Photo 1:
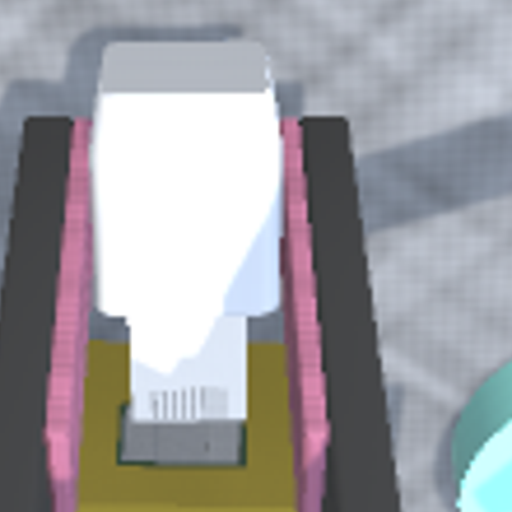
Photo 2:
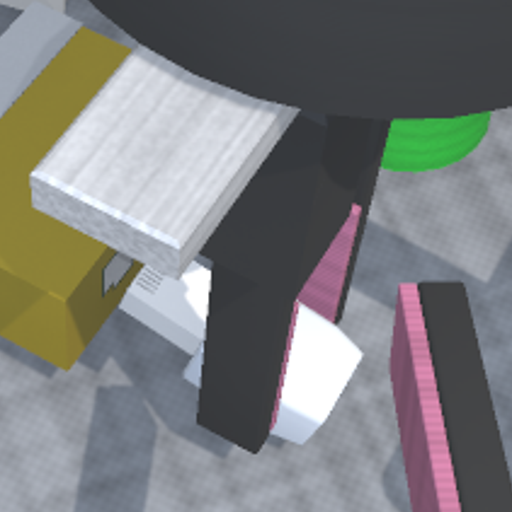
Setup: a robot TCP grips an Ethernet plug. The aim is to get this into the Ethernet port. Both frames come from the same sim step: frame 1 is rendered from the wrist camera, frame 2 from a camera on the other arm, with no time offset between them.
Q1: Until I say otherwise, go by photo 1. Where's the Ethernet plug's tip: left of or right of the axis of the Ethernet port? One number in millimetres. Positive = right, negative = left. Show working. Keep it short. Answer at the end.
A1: Tip at (189, 402), Ethernet port at (181, 434)
Gap along the axis ≈ 3.7 mm
Pushed straight in, it lands at (189, 425)
Its miss has a component of 7.4 px right
Scale that way ≈ 9.5 px/mm
Offset = 7.4 / 9.5 = 0.8 mm
Answer: 0.8

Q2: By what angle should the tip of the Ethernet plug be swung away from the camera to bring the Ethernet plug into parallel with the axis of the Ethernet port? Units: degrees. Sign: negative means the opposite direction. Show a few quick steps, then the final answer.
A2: If it were straight, the Ethernet plug would be seen about 40° from end-on
It's seen about 54° from end-on
Its tail end leans 54 - 40 = 14° away from the camera, so its tip points toward the camera
Answer: 14

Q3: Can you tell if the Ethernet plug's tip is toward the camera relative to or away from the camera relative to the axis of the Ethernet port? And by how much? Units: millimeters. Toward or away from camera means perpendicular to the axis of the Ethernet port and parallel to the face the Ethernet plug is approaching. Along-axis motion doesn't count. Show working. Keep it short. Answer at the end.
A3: Photo 1: tip at (189, 402), Ethernet port at (181, 434)
Photo 2: tip at (140, 273), Ethernet port at (123, 256)
Let g be the gap along the axis, d the offset away from photo 1's camera, and s the offset to the right in photo 1
s ≈ 0.8 mm
In photo 1 it looks 3.2 mm out along the axis: 0.63 g + 0.78 d = 3.2
In photo 2 it looks 3.7 mm out along the axis: 0.96 g + 0.25 d - 0.14 s = 3.7
Solving: g = 3.7 mm, d = 1.1 mm
Answer: Away, 1.1 mm

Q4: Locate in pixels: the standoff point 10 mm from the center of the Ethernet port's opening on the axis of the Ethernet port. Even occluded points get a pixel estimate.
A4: (181, 370)

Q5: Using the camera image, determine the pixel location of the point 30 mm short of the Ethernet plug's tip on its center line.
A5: (185, 144)

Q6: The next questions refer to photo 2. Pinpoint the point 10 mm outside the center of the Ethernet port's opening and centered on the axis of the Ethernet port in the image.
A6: (175, 282)

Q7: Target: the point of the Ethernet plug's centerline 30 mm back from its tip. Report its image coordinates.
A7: (291, 372)

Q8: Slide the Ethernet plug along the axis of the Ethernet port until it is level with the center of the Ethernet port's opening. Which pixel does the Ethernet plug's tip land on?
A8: (121, 263)

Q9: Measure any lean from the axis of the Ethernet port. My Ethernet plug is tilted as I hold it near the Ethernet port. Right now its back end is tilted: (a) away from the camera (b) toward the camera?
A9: a

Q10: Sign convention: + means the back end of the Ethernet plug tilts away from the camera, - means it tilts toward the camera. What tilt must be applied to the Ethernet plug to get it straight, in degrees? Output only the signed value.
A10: -12
